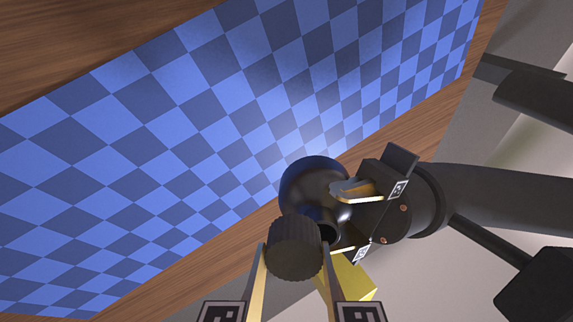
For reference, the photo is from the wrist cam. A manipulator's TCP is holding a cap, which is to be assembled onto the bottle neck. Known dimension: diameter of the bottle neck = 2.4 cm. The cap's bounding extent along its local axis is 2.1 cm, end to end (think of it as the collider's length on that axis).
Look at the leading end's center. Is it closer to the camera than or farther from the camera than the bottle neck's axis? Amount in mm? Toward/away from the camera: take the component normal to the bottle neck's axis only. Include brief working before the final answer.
Leading end at (294, 233), bottle neck at (321, 235)
Gap along the axis ≈ 4.5 mm
Pushed straight on, it lands at (294, 228)
Its miss has a component of 8.2 px closer to the camera
Scale that way ≈ 1.22 px/mm
Offset = 8.2 / 1.22 = 6.7 mm
Answer: 6.7 mm closer
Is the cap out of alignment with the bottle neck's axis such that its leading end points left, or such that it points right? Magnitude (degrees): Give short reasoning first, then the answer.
Leading end at (294, 233)
20 mm back along its center line: (293, 260)
If it were straight, that would be at (293, 260)
The difference has a component of 0.0 px right
At about 1.88 px/mm, that's 0.0 / 1.88 = 0.0 mm
Its tail end leans asin(0.0 / 20) = 0° that way
Answer: 0 degrees
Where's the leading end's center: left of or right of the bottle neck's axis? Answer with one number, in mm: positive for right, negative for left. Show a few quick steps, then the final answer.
Leading end at (294, 233), bottle neck at (321, 235)
Gap along the axis ≈ 4.5 mm
Pushed straight on, it lands at (294, 228)
Its miss has a component of 26.8 px left
Scale that way ≈ 1.58 px/mm
Offset = 26.8 / 1.58 = 17.0 mm
Answer: -17.0
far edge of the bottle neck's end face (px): (321, 249)
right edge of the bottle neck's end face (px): (339, 235)
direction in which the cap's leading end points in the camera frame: [0.05, -0.42, 0.91]
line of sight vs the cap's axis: 43 degrees
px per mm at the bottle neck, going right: 1.6
